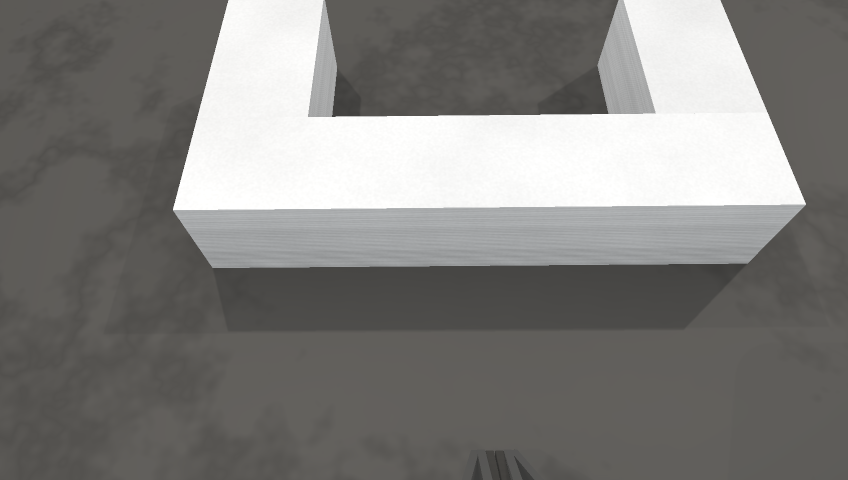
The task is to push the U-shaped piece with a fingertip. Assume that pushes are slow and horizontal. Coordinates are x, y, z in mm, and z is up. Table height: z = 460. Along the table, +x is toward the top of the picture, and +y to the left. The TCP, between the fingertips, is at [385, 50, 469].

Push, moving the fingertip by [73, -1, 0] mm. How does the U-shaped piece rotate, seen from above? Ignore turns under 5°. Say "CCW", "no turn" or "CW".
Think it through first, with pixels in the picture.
The push goes from [493, 470] to [480, 174].
In the picture, it goes mostly up.
The center of mass is at [477, 147]. Projected to the push's height, it's at [476, 158].
The push's line passes through the center of mass.
Pushing up, through the center of mass, slides it with almost no turn.
Answer: no turn
